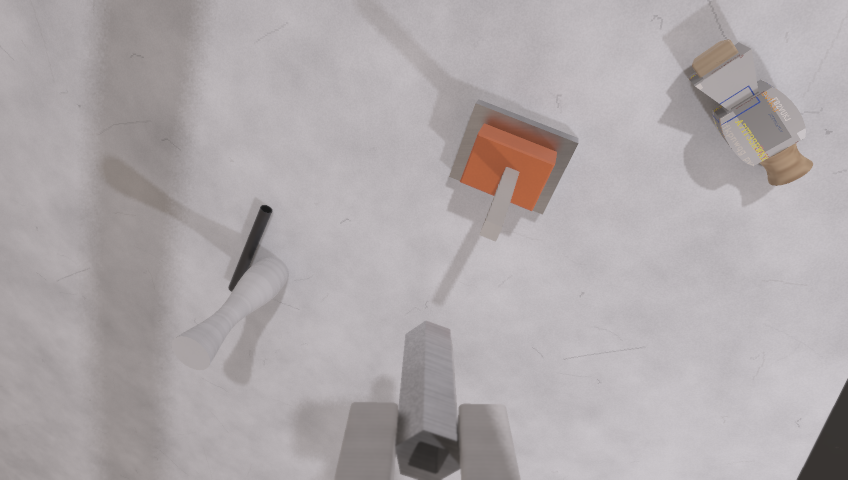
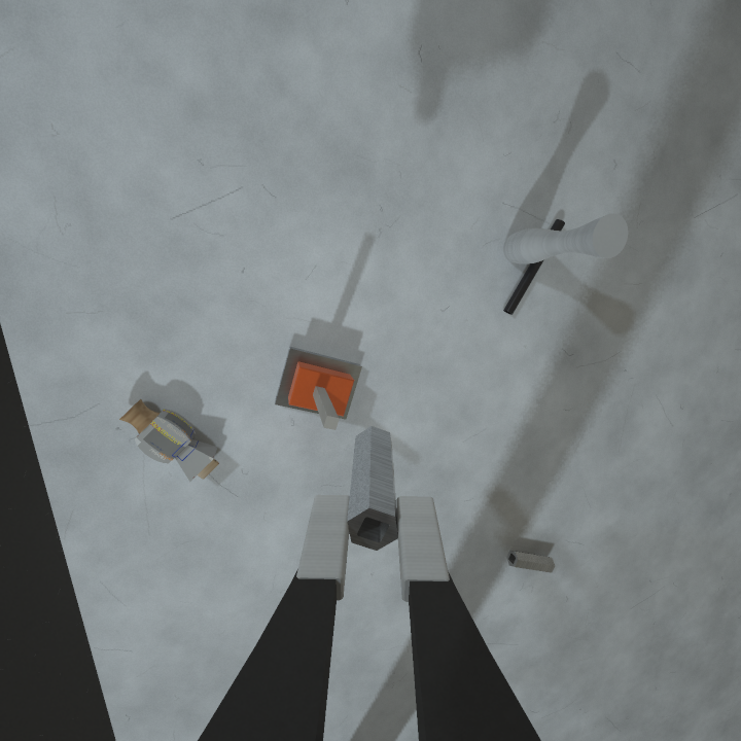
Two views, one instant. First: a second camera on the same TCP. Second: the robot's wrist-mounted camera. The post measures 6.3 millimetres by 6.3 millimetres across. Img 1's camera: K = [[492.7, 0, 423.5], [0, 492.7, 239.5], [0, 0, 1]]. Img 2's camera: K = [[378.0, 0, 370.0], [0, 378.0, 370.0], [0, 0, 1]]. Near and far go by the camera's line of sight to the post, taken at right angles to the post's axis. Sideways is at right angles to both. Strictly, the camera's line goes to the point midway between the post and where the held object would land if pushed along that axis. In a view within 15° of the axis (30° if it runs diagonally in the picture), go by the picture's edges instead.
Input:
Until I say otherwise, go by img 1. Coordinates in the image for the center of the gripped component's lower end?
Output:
(429, 342)
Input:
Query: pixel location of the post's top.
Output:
(490, 231)
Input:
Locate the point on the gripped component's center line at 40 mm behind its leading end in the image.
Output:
(428, 452)
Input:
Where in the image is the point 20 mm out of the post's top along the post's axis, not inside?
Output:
(480, 260)
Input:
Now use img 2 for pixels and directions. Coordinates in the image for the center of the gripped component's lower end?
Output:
(374, 442)
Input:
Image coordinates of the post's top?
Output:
(331, 423)
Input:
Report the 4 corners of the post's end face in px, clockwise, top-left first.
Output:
(326, 415), (339, 418), (335, 430), (323, 427)
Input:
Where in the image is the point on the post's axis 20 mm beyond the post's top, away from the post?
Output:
(338, 439)
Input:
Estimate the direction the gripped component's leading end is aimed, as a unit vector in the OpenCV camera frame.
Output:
[0.02, -0.37, 0.93]
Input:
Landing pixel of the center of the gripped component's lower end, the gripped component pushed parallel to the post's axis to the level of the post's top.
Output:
(348, 400)
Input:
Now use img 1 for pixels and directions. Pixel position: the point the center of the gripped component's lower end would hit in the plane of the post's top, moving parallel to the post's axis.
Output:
(465, 253)
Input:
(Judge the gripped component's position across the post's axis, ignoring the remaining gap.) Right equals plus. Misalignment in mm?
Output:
-6 mm
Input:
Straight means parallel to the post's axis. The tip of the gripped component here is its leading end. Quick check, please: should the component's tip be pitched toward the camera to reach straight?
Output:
Yes
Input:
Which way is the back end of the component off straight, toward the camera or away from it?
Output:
Toward the camera, by 11.7°.
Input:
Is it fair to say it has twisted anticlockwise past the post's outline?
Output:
No
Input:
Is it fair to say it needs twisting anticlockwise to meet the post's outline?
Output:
Yes
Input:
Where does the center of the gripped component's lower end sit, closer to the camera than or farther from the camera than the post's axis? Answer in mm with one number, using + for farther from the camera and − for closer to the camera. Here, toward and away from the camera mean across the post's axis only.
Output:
12
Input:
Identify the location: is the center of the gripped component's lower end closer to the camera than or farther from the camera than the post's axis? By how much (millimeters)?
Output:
farther, 12 mm
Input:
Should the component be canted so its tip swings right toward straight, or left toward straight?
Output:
Right
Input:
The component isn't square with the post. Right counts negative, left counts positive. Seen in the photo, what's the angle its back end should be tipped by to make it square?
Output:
12.2°
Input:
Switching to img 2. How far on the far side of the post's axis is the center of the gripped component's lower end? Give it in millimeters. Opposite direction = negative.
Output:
-6
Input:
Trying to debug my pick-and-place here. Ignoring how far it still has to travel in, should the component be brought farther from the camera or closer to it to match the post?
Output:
Farther
